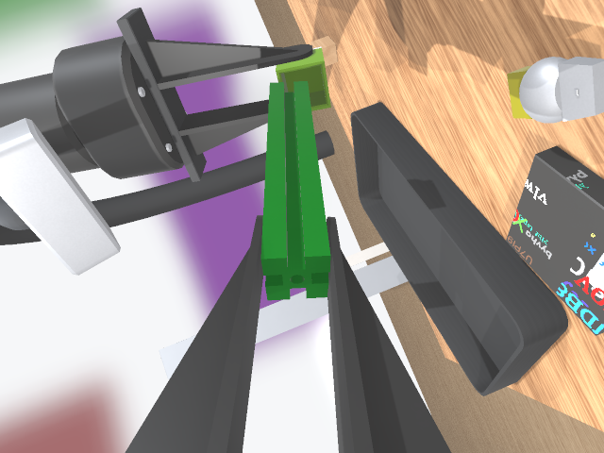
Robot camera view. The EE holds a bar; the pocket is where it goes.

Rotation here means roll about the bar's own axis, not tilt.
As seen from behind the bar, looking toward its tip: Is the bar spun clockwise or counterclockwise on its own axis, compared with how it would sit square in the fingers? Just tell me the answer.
Counterclockwise
